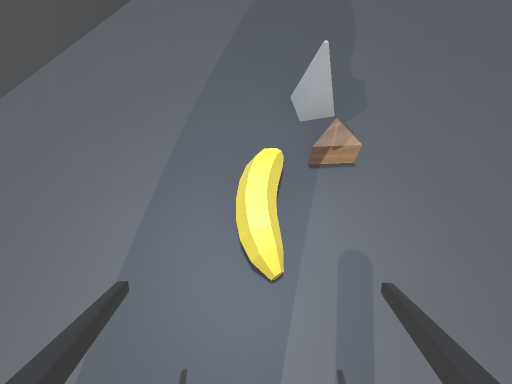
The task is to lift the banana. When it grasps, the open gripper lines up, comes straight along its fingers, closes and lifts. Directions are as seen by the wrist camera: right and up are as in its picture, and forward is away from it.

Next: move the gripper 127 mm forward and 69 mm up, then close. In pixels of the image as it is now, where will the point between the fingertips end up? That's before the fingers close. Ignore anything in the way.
[255, 153]

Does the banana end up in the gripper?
No.
